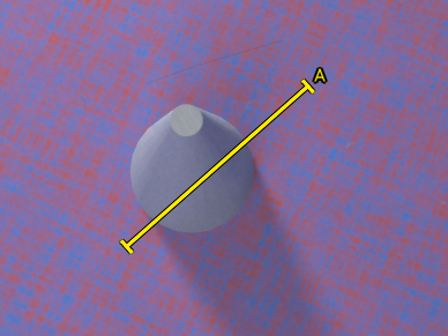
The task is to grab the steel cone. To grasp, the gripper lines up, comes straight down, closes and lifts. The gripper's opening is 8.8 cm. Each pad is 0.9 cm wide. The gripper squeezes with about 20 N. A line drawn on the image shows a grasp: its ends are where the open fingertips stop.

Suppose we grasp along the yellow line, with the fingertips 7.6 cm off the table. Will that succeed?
No.
